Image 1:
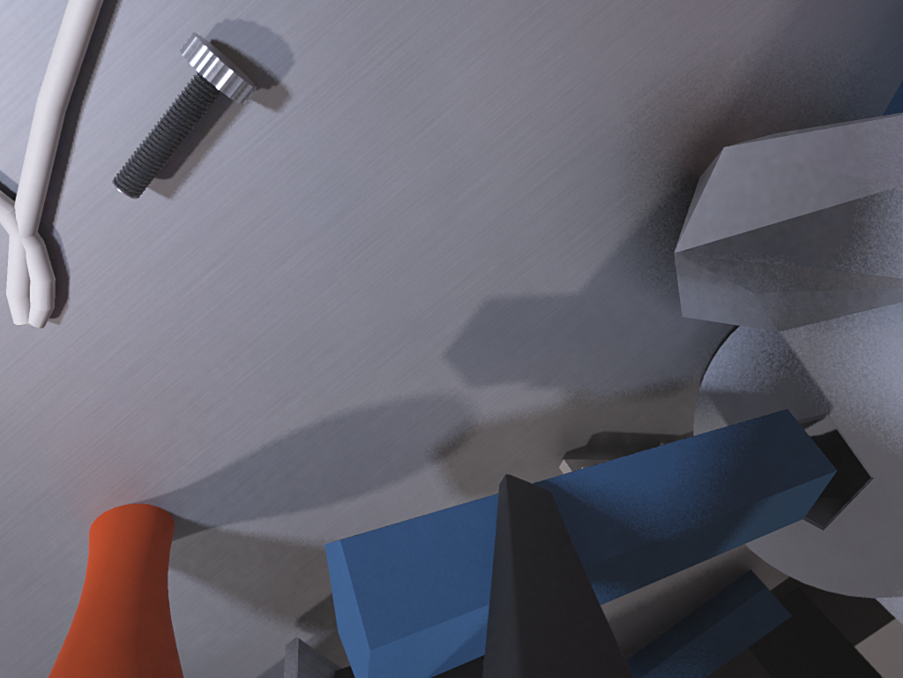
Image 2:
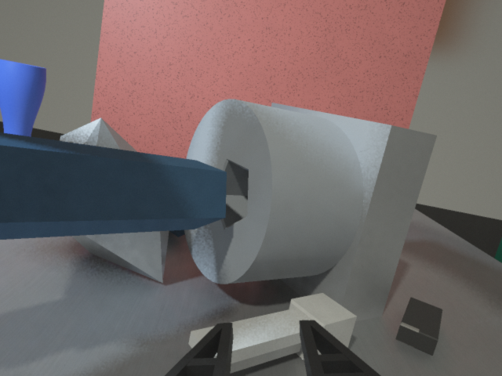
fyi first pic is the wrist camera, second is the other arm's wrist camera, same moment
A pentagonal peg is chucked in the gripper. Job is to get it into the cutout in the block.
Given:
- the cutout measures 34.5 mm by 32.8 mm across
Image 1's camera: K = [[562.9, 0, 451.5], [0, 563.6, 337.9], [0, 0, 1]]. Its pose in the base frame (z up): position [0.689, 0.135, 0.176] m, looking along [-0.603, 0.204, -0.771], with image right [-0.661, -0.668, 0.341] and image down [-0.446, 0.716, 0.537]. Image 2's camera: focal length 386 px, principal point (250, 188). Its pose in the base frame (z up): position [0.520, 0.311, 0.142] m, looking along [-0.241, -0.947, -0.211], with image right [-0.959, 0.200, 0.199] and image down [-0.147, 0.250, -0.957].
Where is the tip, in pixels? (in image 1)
(778, 461)
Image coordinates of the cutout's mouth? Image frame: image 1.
(805, 468)
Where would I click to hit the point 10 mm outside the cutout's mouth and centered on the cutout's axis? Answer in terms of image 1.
(789, 466)
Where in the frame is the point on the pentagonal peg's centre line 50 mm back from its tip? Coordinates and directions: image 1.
(660, 502)
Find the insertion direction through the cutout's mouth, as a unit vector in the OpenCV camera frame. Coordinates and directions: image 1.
[0.85, 0.18, 0.50]
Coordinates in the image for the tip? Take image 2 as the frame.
(203, 194)
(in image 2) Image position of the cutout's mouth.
(231, 193)
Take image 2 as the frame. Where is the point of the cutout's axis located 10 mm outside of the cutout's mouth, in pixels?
(213, 192)
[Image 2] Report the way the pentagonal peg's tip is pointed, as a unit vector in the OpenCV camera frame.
[0.61, 0.05, 0.79]
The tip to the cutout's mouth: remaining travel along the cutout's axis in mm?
14.9 mm
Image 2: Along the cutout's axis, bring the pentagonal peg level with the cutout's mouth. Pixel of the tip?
(230, 195)
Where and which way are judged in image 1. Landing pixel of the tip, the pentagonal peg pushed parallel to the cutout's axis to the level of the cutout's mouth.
(803, 464)
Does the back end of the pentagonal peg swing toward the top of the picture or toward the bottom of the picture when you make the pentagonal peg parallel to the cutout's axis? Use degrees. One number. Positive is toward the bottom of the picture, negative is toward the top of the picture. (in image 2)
0
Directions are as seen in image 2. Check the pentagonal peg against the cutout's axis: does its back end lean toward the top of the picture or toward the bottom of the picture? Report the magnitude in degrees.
0°
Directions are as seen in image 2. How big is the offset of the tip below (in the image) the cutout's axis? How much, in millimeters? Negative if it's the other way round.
+1.1
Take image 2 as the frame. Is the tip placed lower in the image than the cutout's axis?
Yes
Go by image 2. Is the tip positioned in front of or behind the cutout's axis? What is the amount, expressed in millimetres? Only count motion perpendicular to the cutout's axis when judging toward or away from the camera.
Behind, 0.8 mm
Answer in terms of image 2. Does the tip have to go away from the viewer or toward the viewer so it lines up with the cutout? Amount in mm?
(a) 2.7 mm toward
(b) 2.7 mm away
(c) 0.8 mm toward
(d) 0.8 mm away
c
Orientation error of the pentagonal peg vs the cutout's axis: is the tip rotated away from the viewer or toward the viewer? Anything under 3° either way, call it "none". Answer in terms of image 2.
Away
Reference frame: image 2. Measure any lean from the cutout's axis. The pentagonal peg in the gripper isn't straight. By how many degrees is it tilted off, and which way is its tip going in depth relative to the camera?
19°, tip away from the camera
